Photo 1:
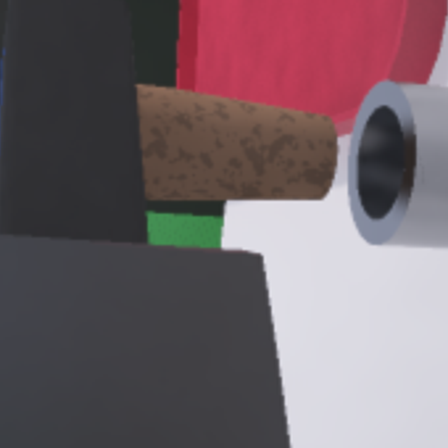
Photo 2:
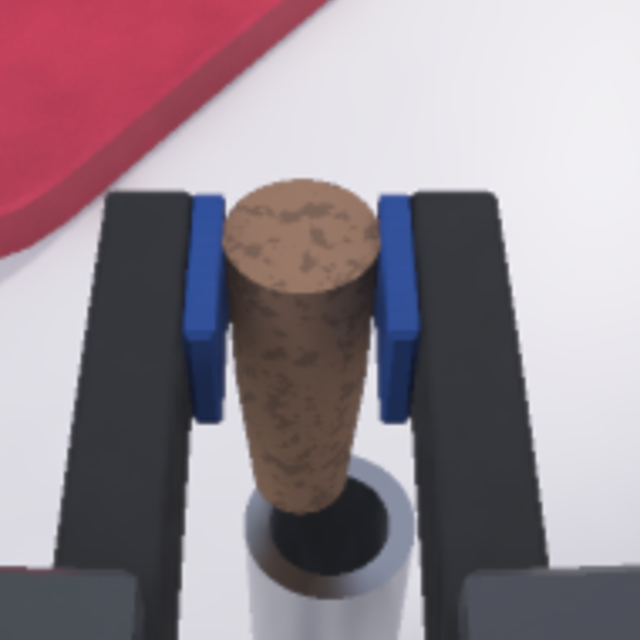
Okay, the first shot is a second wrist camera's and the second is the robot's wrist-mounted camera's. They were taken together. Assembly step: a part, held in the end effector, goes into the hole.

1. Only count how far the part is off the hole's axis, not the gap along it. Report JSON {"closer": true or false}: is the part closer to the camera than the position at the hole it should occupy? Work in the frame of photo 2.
{"closer": false}
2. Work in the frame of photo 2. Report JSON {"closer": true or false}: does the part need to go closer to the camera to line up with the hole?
{"closer": true}
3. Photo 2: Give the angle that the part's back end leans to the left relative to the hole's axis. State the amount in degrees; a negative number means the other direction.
-0.2
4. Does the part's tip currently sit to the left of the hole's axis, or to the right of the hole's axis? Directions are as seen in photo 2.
Left
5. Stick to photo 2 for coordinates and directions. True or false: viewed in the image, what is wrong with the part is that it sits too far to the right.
False
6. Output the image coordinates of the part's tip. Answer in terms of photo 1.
(321, 157)
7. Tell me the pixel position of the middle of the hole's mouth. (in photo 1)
(379, 162)
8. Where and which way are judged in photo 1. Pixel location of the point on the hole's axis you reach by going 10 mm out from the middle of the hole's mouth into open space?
(293, 155)
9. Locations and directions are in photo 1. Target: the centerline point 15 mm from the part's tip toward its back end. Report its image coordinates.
(190, 146)
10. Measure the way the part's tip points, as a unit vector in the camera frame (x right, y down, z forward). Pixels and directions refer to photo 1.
[0.99, 0.09, 0.08]
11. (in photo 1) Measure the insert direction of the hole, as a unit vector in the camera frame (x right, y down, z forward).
[0.99, 0.08, 0.09]
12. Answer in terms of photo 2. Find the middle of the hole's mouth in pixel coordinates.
(329, 523)
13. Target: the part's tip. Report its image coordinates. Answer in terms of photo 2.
(300, 473)
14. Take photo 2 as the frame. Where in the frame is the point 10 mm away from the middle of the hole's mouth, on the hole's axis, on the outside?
(331, 470)
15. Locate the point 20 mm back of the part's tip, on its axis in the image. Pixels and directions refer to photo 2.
(300, 348)
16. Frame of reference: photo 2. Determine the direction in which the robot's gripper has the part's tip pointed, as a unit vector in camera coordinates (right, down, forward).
[-0.01, 0.68, 0.74]
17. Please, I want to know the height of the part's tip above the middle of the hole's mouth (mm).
5.1 mm
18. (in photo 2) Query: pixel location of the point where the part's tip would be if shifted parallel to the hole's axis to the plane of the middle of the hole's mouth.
(300, 500)
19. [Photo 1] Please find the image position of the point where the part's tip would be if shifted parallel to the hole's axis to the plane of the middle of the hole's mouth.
(364, 161)
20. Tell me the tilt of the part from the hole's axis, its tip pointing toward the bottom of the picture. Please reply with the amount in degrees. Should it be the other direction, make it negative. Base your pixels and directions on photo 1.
0.4
